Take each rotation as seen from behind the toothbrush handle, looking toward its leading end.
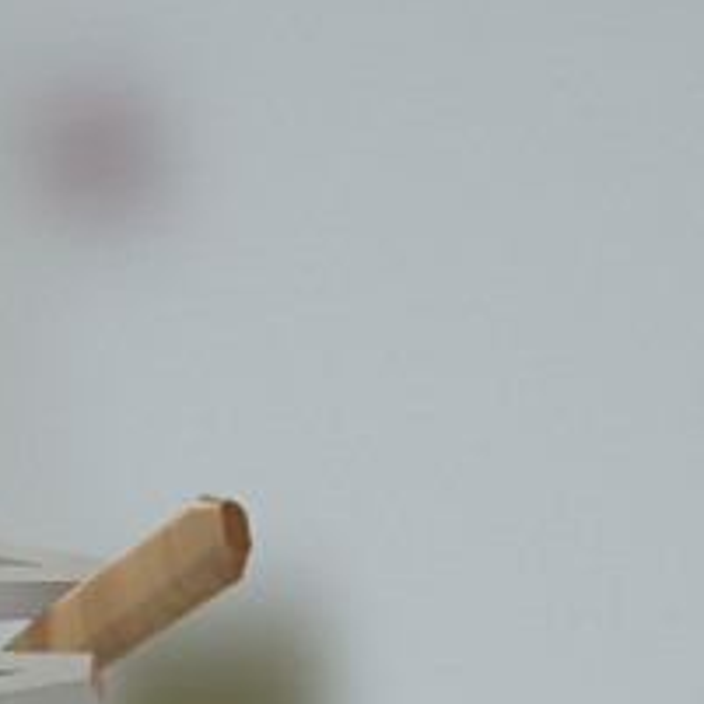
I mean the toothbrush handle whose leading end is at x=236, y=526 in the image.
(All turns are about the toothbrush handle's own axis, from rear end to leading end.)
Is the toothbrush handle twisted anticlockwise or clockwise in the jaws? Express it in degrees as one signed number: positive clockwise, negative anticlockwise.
+20
